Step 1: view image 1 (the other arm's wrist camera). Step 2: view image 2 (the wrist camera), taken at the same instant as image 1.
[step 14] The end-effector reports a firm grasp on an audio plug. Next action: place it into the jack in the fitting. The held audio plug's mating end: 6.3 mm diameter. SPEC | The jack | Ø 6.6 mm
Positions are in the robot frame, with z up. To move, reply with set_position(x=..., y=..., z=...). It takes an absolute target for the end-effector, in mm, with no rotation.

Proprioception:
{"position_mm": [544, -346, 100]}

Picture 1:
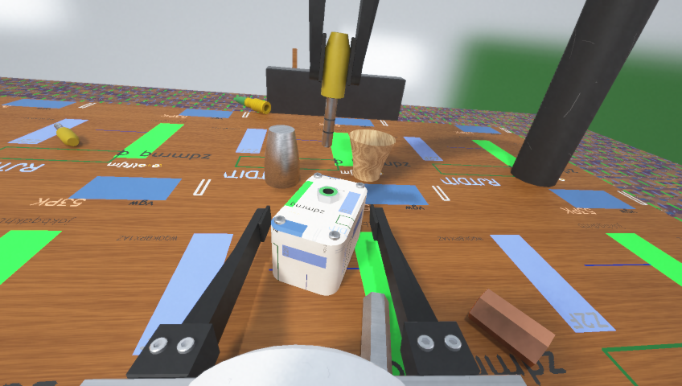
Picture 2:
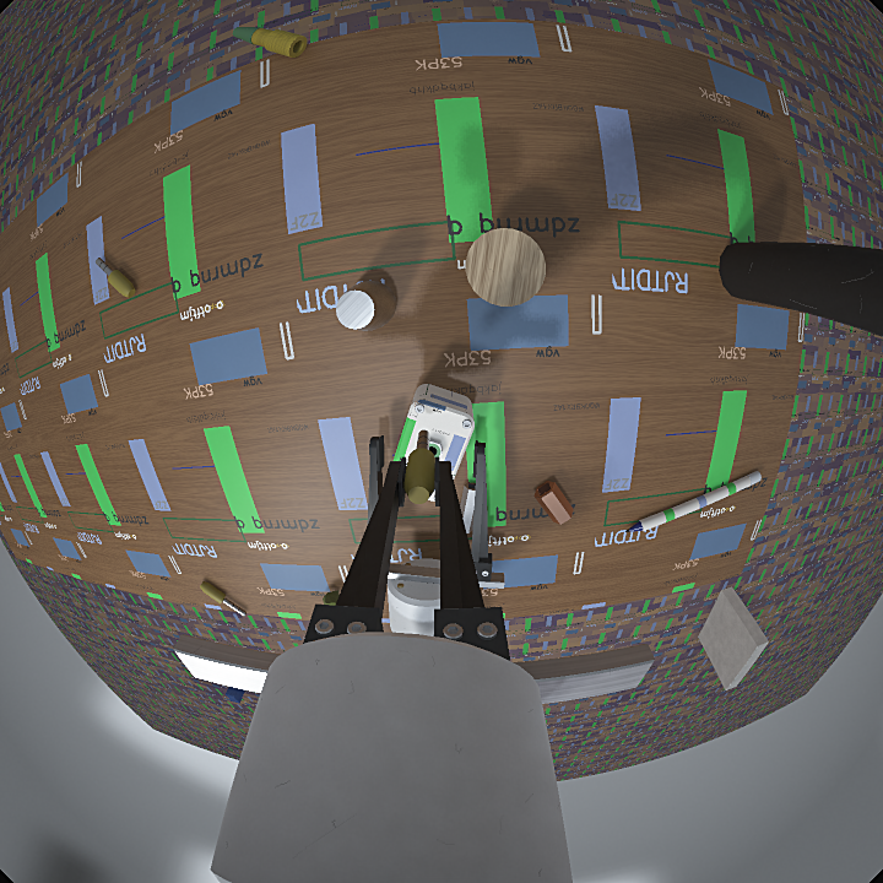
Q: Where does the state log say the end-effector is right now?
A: [544, -346, 100]

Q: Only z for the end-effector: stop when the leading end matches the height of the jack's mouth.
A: set_position(x=544, y=-346, z=80)
